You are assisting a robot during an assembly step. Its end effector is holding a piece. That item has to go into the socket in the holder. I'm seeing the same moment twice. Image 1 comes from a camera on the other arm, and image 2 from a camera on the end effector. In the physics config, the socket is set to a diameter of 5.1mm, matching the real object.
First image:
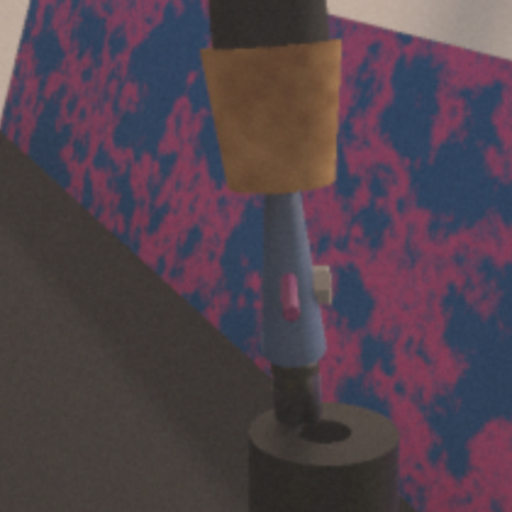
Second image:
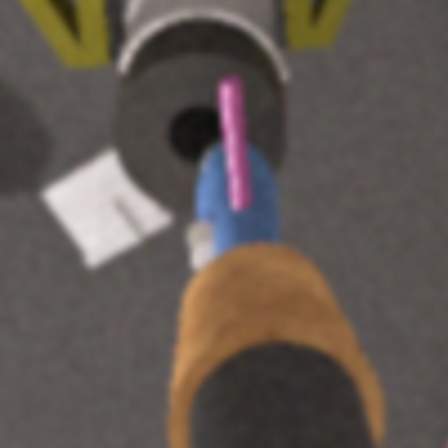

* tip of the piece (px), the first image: (298, 415)
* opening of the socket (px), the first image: (323, 431)
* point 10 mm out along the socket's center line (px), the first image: (324, 324)
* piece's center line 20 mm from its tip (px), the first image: (282, 205)
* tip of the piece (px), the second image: (231, 165)
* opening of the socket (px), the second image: (200, 135)
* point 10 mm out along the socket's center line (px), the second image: (198, 196)
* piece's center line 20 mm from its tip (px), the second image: (254, 295)
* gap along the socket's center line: 0.5 mm
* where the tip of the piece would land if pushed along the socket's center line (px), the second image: (231, 162)
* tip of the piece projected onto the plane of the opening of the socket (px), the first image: (298, 420)
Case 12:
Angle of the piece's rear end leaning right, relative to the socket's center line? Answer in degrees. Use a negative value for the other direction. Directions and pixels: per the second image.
+4
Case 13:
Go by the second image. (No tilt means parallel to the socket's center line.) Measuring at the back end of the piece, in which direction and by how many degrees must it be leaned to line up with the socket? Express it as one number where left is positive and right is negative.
+4°
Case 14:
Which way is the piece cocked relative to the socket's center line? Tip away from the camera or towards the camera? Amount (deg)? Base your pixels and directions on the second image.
1° away
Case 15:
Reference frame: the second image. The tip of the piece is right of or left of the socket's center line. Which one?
right
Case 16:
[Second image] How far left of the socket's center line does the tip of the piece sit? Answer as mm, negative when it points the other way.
-2.4
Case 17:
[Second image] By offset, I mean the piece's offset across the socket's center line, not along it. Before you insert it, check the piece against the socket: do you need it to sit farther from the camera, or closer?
Closer
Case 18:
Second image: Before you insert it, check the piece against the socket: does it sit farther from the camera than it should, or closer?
Farther
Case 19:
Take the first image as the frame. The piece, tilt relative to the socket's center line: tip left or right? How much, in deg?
4° right
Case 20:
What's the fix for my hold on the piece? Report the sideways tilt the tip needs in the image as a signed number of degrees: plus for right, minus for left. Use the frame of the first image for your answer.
-4°
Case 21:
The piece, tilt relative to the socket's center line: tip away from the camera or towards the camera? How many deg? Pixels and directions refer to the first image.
1° away
